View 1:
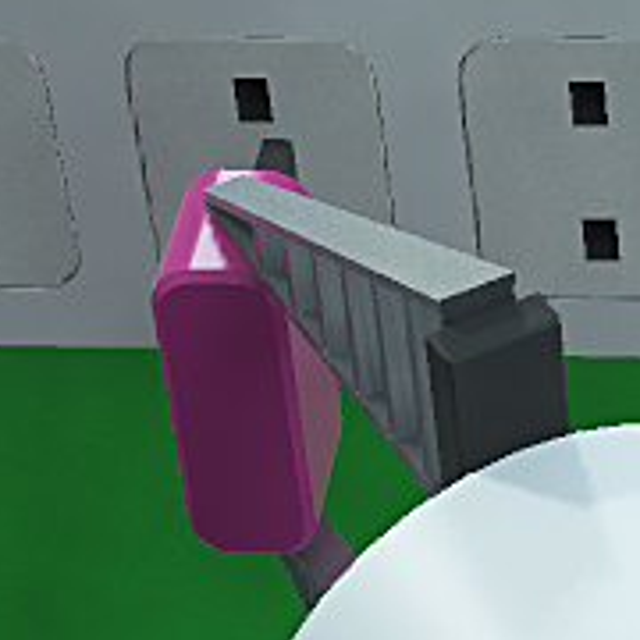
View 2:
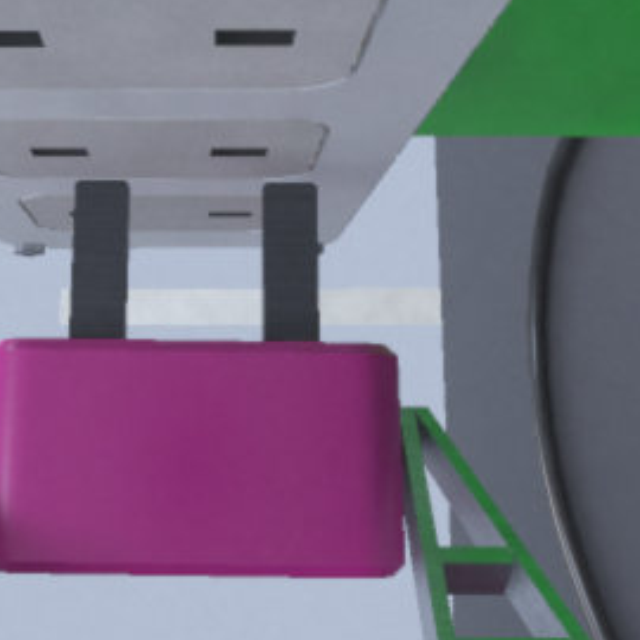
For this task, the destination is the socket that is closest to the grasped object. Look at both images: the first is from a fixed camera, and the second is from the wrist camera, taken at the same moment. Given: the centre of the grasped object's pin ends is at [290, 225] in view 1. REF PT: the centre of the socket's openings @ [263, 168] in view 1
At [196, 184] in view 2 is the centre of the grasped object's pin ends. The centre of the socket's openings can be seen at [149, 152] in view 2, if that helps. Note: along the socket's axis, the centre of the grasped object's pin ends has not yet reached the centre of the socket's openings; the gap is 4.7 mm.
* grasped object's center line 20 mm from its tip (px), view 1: [264, 314]
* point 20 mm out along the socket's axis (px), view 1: [234, 258]
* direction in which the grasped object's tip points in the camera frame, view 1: [0.12, -0.64, 0.76]
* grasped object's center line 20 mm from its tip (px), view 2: [193, 356]
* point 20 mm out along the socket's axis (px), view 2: [147, 317]
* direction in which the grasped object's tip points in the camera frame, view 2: [0.01, -0.96, 0.30]
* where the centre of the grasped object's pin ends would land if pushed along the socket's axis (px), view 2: [196, 144]
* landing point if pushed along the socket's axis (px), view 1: [297, 204]
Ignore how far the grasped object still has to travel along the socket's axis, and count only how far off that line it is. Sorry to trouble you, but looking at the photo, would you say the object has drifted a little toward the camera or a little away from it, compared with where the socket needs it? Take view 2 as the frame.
toward
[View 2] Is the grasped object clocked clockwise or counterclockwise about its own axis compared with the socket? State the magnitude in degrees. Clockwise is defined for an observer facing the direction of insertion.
0°
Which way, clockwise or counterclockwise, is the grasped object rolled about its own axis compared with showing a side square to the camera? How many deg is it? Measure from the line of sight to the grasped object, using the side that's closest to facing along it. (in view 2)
0°
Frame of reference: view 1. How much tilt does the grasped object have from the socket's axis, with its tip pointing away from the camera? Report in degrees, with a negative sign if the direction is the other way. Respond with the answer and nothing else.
1
